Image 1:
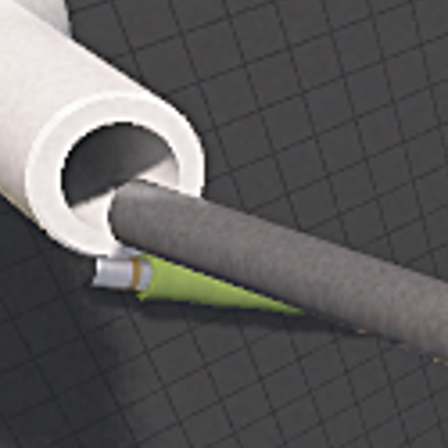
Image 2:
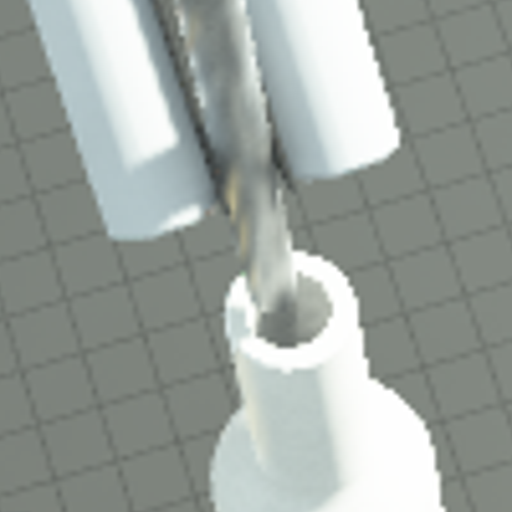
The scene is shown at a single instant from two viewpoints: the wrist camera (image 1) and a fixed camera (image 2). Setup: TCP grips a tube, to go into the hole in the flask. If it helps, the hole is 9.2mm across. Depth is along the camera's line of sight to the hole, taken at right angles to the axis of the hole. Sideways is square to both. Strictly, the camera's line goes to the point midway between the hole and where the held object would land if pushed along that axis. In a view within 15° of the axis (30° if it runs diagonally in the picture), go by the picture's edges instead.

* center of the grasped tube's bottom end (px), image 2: [272, 288]
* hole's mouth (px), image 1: [122, 178]
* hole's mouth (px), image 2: [289, 309]
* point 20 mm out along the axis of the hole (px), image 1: [251, 276]
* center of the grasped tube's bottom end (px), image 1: [138, 213]
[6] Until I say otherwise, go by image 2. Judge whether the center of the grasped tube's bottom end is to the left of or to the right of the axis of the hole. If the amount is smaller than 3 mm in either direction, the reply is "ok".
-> ok
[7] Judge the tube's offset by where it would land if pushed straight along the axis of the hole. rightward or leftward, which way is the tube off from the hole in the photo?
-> leftward
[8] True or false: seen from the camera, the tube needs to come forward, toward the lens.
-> True
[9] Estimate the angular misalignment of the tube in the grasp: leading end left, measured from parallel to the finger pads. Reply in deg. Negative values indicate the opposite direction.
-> 0
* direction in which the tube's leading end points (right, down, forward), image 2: [0.00, 0.13, 0.99]
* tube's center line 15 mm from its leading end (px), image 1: [285, 266]
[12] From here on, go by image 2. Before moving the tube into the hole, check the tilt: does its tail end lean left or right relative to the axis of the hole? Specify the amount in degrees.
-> 0°
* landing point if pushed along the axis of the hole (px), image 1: [115, 196]
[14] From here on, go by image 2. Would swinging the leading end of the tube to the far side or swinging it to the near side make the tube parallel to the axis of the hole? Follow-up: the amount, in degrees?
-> 17° to the near side
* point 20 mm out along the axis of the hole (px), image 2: [270, 216]
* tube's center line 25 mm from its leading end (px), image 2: [260, 235]
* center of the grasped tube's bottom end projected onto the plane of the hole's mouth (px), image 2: [275, 305]
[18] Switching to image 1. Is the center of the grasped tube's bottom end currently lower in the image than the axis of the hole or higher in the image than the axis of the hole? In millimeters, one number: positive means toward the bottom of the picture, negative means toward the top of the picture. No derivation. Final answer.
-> 1
